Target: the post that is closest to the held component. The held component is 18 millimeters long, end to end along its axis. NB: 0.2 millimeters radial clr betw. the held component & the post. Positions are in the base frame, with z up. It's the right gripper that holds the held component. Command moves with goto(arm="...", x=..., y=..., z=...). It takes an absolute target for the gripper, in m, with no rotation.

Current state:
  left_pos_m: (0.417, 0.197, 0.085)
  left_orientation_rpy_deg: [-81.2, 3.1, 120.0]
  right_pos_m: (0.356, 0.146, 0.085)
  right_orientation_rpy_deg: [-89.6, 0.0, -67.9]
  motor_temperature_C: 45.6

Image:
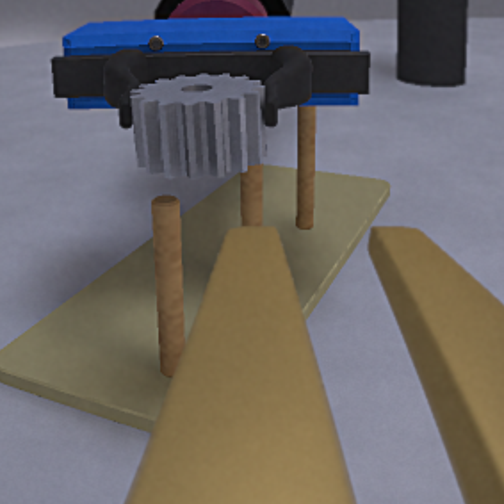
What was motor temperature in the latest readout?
45.6 C
